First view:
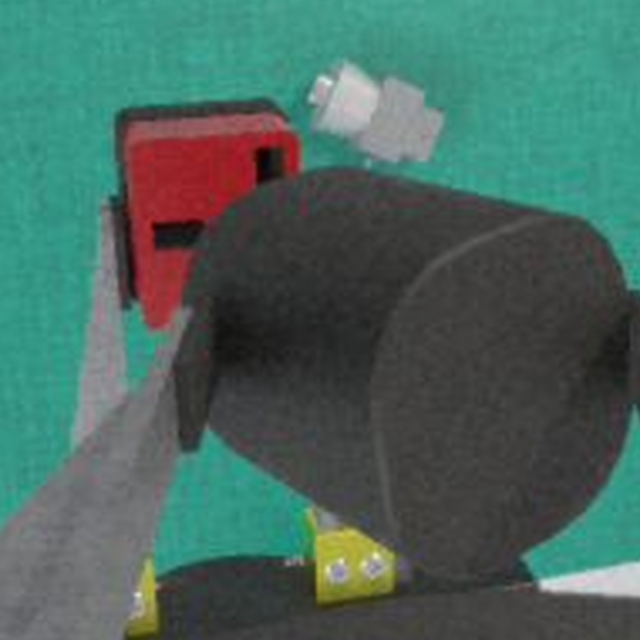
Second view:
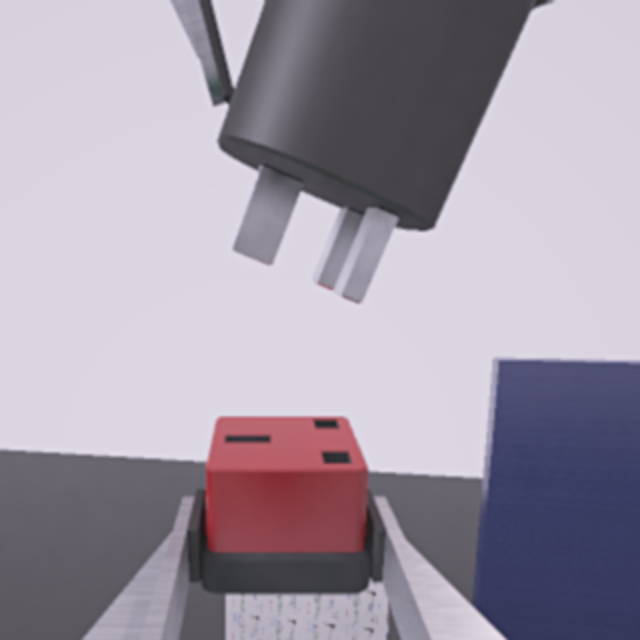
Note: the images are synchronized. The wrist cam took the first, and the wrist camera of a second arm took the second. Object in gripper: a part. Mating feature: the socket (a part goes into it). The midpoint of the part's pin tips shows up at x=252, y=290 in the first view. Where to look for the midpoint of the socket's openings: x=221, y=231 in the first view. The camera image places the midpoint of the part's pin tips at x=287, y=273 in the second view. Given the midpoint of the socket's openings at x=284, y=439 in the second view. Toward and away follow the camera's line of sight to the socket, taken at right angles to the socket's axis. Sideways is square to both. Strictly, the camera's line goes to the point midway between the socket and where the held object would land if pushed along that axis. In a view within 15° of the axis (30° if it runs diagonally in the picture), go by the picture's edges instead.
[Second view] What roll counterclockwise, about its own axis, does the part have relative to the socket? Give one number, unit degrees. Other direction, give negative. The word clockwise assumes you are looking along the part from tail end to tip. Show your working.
Across its tip, its midline runs from x=230, y=250 to x=342, y=296
Matched to the socket, that would run from x=230, y=250 to x=344, y=297
So it's rolled about 6° counterclockwise
Answer: 6
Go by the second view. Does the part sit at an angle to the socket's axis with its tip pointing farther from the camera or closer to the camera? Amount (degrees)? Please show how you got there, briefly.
If it were straight, the part would be seen about 85° from end-on
It's seen about 89° from end-on
Its tail end leans 89 - 85 = 4° farther from the camera, so its tip points closer to the camera
Answer: closer, 4 degrees
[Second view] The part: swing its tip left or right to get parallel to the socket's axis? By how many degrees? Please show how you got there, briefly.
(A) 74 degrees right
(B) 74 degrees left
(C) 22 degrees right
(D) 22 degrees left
Tip at x=287, y=273
30 mm back along its center line: x=353, y=107
If it were straight, that would be at x=290, y=92
The difference has a component of 63.6 px right
At about 5.79 px/mm, that's 63.6 / 5.79 = 11.0 mm
Its tail end leans asin(11.0 / 30) = 22° that way, so its tip points left
Answer: C
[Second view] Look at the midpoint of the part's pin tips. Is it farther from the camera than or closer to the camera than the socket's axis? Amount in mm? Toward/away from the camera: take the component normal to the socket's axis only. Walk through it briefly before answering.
The second view: tip at x=287, y=273, socket at x=284, y=439
The first view: tip at x=252, y=290, socket at x=221, y=231
Let g be the gap along the axis, d the offset away from the second view's camera, and s the offset to the right in the second view
s ≈ 0.2 mm
In the second view it looks 30.9 mm out along the axis: 0.95 g + 0.31 d = 30.9
In the first view it looks 10.3 mm out along the axis: 0.31 g - 0.86 d + 0.4 s = 10.3
Solving: g = 32.6 mm, d = -0.1 mm
Answer: closer, 0.1 mm
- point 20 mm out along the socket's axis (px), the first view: x=238, y=264
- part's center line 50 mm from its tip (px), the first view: x=464, y=377
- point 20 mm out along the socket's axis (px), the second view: x=285, y=341
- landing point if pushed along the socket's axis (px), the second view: x=285, y=439
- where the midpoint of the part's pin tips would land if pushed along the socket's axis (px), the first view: x=222, y=232
